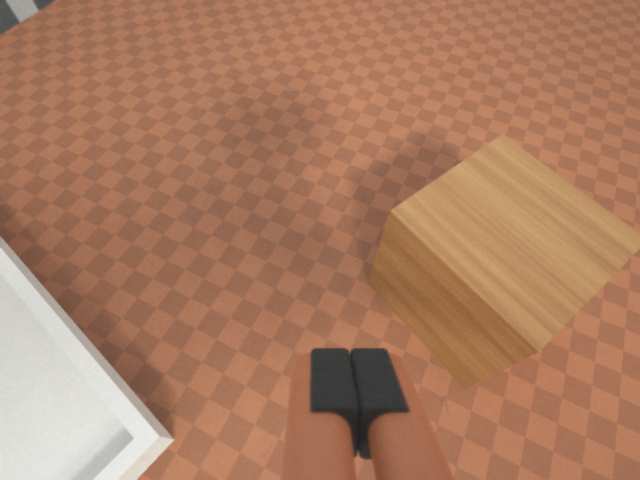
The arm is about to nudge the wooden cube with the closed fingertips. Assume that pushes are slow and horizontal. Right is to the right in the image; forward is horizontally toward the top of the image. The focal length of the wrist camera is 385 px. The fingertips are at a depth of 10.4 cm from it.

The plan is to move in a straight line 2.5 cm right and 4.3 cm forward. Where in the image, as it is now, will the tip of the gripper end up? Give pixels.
(420, 235)

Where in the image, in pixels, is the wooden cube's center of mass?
(482, 265)

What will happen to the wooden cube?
It slides, and turns clockwise by about 15° (seen from above).

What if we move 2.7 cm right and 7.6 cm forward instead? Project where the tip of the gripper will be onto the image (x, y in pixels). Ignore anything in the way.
(413, 158)
